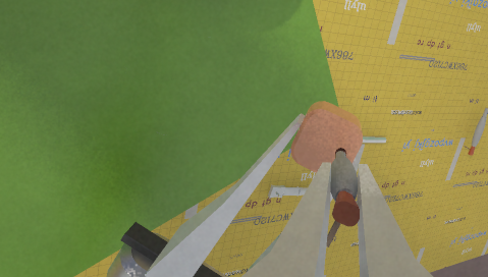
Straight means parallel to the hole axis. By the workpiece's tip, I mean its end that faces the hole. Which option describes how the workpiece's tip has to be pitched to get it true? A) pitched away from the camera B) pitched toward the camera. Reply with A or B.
B
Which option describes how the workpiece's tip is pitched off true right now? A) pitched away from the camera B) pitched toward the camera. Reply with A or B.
A
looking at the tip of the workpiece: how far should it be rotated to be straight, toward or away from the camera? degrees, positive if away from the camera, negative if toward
-4°
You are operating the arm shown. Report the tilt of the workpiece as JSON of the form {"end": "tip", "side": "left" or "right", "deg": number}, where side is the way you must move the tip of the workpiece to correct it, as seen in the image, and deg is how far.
{"end": "tip", "side": "right", "deg": 2}
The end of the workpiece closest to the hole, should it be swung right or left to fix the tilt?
It should be swung right.
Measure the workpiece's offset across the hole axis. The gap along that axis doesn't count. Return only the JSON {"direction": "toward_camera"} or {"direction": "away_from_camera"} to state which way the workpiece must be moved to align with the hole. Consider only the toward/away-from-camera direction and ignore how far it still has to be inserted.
{"direction": "away_from_camera"}
